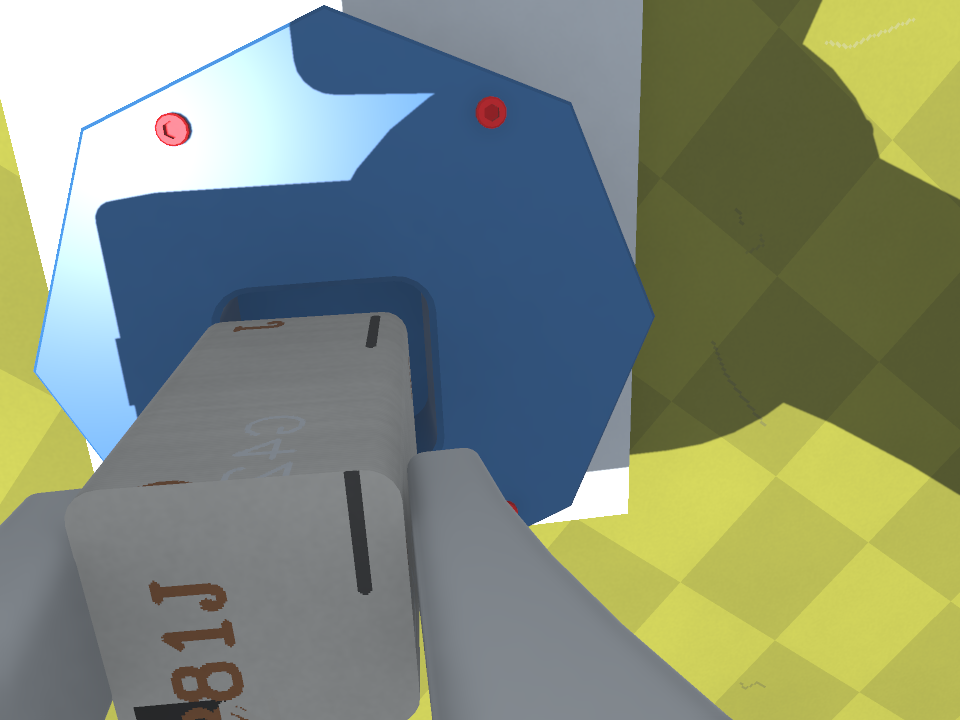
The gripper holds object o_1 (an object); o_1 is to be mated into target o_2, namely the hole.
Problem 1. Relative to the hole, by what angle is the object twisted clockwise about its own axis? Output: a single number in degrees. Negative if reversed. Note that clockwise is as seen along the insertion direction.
0
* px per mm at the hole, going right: 6.9

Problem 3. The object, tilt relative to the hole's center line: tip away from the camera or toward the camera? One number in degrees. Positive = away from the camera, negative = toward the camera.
-1

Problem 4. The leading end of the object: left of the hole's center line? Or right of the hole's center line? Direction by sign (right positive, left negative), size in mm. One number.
-2.2

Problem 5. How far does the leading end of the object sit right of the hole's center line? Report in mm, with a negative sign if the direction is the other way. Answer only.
-2.2
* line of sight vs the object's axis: 25°
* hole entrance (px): (333, 385)

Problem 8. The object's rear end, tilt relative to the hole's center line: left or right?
left

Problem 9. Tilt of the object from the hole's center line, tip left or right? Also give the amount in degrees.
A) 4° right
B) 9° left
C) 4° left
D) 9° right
A

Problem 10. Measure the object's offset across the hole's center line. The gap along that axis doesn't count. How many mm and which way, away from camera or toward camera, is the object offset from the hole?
1.0 mm toward the camera.

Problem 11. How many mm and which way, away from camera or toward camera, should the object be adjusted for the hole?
1.0 mm away from the camera.
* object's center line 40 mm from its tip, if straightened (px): (290, 605)
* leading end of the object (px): (314, 410)
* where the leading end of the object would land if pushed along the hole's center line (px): (318, 377)
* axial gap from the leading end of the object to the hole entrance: 11.6 mm
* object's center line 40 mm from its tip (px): (257, 609)
